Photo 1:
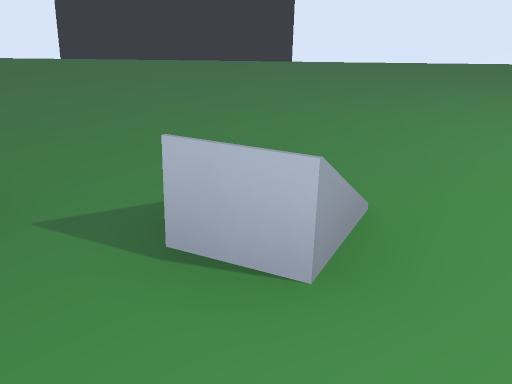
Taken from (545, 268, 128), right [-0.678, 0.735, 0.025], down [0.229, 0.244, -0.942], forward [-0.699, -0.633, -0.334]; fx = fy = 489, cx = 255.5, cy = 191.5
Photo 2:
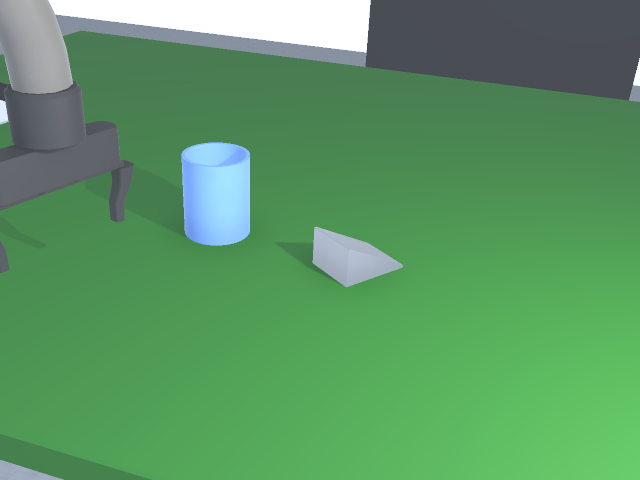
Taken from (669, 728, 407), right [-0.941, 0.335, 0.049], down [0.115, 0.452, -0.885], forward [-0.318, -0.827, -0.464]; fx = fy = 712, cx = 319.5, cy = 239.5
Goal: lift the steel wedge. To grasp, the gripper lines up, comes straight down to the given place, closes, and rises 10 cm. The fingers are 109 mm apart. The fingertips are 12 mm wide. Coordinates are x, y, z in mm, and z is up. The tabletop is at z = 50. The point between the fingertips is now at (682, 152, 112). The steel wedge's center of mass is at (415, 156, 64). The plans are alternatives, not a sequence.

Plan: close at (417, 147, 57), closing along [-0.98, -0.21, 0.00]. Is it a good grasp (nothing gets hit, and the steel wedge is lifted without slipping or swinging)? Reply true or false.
false

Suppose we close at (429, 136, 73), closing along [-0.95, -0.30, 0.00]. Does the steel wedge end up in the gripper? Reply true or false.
false

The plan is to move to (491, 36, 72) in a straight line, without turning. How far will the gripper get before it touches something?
About 84 mm

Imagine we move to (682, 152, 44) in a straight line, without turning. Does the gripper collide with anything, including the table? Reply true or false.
true

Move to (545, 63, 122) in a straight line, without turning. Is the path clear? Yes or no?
No
